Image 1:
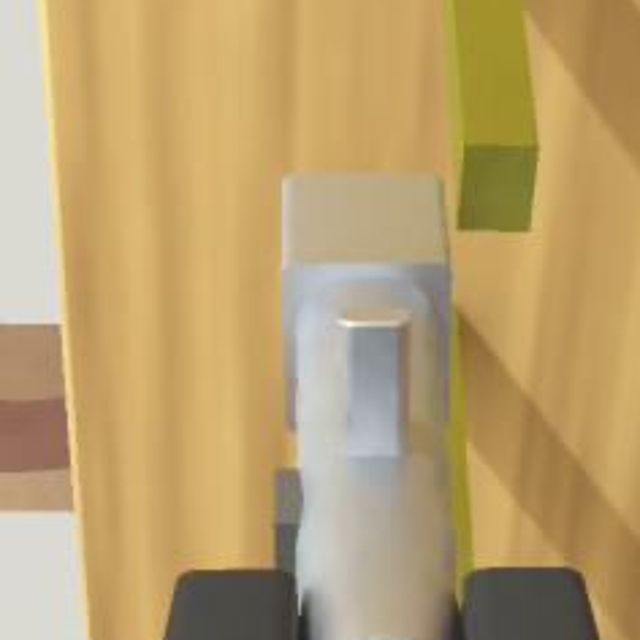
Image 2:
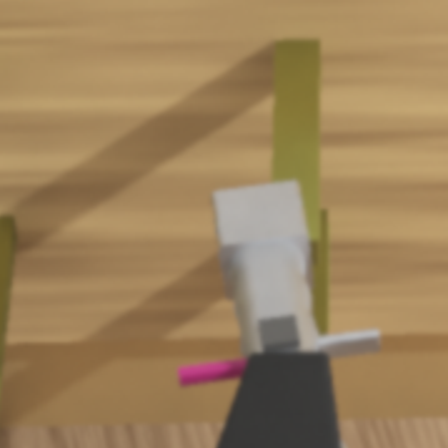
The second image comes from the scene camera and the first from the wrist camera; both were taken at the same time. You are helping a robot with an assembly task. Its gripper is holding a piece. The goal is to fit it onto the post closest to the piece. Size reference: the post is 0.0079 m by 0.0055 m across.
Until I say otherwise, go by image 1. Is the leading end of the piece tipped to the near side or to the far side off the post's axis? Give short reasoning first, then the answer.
Leading end at (362, 254)
30 mm back along its center line: (372, 490)
If it were straight, that would be at (368, 535)
The difference has a component of 41.9 px to the near side
At about 10.97 px/mm, that's 41.9 / 10.97 = 3.8 mm
Its rear end leans asin(3.8 / 30) = 7° that way, so its leading end points to the far side
=> far side
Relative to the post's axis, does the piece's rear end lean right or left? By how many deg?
right, 1°
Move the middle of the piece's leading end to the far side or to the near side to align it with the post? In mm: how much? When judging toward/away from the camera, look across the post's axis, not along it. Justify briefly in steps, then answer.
Image 1: leading end at (362, 254), post at (497, 189)
Image 2: leading end at (257, 212), post at (295, 253)
Let g be the gap along the axis, d the offset away from image 1's camera, and s the offset to the right in image 1
s ≈ -10.3 mm
In image 1 it looks 3.9 mm out along the axis: 0.59 g + 0.8 d + 0.04 s = 3.9
In image 2 it looks -6.1 mm across the axis (right is positive): -0.99 d + 0.16 s = -6.1
Solving: g = 1.2 mm, d = 4.5 mm
=> near side, 4.5 mm
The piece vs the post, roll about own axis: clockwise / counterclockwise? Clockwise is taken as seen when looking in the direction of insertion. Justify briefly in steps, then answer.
Across its leading end, its midline runs from (284, 254) to (441, 253)
Matched to the post, that would run from (284, 252) to (440, 255)
So it's rolled about 2° counterclockwise
=> counterclockwise
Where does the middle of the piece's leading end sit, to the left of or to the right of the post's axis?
left
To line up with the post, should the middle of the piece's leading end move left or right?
right
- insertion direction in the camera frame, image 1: [-0.03, -0.70, 0.72]
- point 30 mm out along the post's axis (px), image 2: (293, 382)
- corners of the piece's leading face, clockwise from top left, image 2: (210, 190), (298, 178), (303, 234), (217, 246)
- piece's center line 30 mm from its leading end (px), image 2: (278, 340)
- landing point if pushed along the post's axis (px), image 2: (257, 208)
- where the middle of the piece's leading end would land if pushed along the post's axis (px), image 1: (362, 245)
